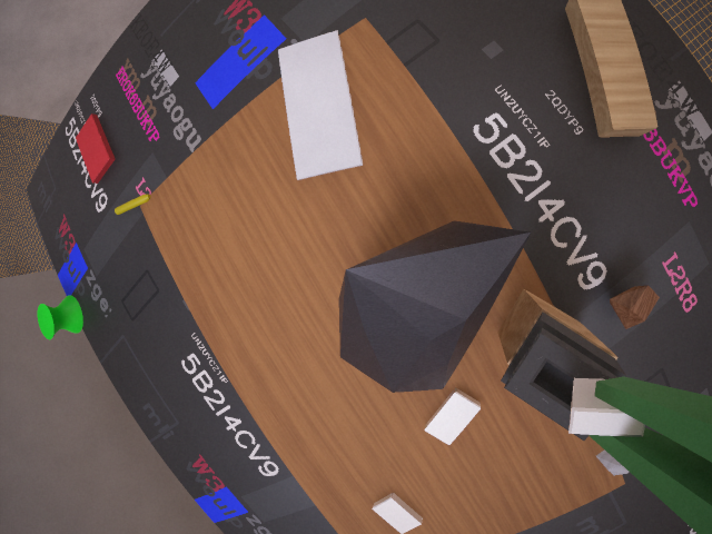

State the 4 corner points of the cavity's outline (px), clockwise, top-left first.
[546, 362], [595, 394], [581, 414], [532, 382]
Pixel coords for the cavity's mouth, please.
[564, 388]
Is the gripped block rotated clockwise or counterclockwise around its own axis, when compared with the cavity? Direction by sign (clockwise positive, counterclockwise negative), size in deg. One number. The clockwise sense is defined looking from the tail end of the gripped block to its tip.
-30.1
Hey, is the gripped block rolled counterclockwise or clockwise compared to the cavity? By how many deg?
counterclockwise, 30.1°
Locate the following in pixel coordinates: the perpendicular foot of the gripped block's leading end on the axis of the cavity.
[564, 392]
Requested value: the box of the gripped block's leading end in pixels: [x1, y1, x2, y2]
[574, 379, 628, 397]
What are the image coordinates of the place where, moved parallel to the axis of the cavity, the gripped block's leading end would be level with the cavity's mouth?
[600, 384]
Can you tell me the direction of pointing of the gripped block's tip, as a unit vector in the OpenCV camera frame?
[0.55, 0.05, 0.84]
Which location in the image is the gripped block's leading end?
[601, 388]
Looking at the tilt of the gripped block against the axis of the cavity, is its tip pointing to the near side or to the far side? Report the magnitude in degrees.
far side, 2.7°
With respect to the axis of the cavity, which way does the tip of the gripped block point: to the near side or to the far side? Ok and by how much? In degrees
far side, 2.7°
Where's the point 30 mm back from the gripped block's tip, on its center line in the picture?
[607, 420]
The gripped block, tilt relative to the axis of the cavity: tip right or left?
right
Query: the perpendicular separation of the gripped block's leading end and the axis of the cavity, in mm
11.8 mm
